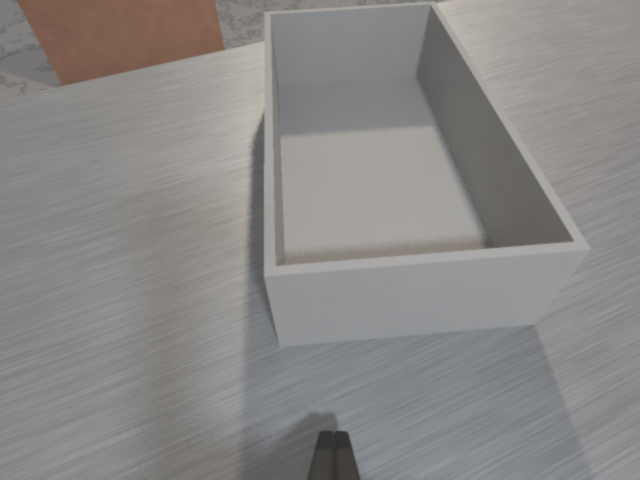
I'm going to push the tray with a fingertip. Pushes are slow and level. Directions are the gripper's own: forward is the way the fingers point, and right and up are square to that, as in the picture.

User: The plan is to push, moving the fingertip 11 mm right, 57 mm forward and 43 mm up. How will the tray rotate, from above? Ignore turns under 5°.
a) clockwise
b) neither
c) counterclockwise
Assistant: b

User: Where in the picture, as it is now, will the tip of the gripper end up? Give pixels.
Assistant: (357, 270)

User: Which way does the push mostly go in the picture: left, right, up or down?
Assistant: up
